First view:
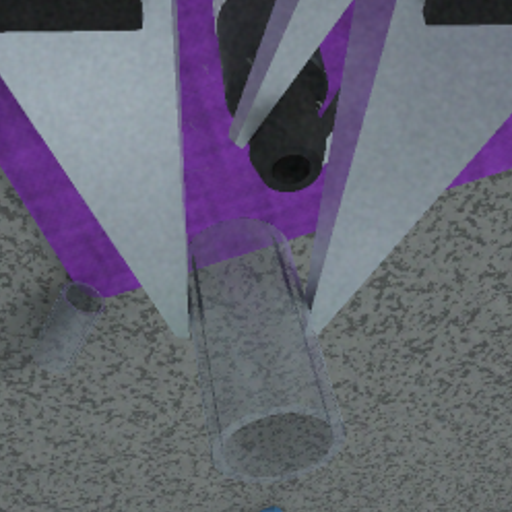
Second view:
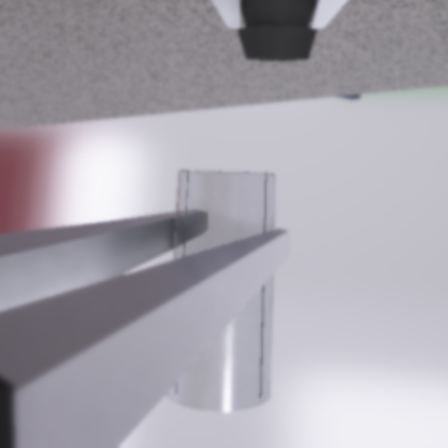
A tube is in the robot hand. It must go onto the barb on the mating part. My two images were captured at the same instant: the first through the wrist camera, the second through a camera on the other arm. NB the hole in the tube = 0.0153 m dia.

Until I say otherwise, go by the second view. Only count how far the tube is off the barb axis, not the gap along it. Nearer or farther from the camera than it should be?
farther
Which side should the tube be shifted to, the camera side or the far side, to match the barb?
The camera side, 8.0 mm.
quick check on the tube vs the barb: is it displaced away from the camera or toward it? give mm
away from the camera, 8.0 mm
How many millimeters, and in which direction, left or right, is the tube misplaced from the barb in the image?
9.3 mm, left
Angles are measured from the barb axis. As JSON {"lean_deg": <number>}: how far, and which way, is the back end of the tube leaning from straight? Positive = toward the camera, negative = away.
{"lean_deg": 7.5}
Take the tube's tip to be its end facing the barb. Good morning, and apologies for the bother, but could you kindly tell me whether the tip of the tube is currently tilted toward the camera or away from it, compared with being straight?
Away
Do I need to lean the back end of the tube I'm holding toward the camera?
No.
